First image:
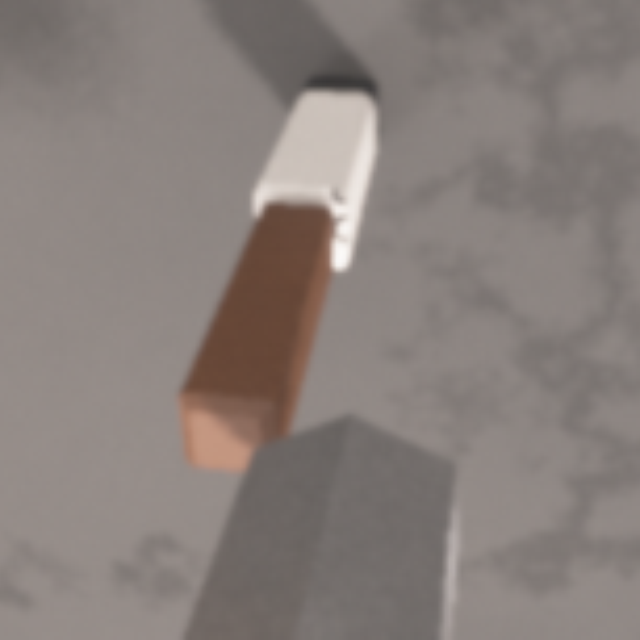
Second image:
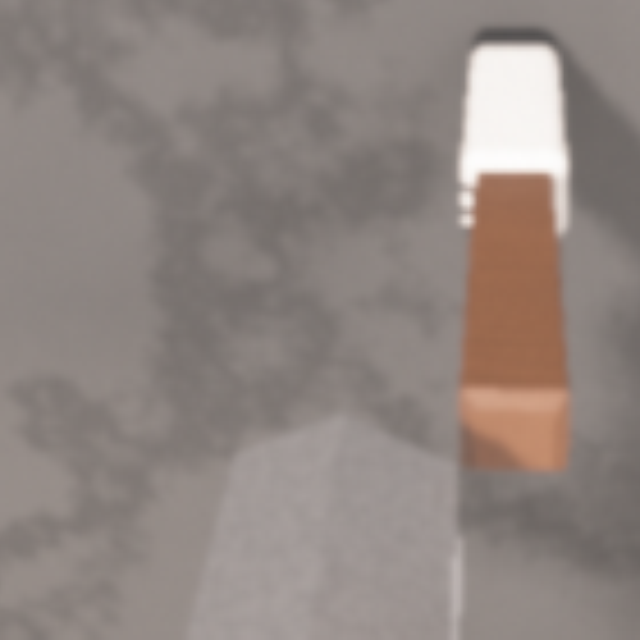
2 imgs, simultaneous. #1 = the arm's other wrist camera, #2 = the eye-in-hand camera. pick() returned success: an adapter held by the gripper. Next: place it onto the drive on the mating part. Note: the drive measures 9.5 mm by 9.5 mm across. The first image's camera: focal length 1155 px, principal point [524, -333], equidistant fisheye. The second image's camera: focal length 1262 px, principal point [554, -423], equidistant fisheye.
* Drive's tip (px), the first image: [226, 441]
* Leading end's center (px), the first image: [356, 498]
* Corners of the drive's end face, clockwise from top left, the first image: [183, 406], [264, 414], [269, 475], [190, 467]
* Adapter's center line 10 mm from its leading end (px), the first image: [341, 569]
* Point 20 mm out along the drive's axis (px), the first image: [181, 574]
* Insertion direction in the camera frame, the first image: [-0.03, 0.02, 1.00]
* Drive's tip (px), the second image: [514, 439]
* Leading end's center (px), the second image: [348, 502]
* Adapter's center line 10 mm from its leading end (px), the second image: [338, 582]
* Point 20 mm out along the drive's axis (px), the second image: [514, 591]
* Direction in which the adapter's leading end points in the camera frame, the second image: [-0.06, 0.01, 1.00]
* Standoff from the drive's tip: 0.86 cm
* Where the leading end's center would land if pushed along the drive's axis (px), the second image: [359, 443]
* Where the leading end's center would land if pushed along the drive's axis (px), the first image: [365, 444]
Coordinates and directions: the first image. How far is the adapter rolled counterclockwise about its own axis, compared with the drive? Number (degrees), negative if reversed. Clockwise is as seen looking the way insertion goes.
0.0
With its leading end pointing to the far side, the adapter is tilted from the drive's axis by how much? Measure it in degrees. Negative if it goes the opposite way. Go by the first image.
0.3
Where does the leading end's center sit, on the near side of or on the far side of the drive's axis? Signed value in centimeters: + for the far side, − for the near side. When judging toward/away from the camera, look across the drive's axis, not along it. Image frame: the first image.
-0.43
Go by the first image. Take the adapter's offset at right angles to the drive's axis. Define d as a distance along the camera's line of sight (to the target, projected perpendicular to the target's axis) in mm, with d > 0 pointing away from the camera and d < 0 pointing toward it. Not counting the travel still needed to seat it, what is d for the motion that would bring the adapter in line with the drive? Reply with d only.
4.3
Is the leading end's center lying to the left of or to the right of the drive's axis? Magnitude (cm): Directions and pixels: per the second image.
1.32 cm left
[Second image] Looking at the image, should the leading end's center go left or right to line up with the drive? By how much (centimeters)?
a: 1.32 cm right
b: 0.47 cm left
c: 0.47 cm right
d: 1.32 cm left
a
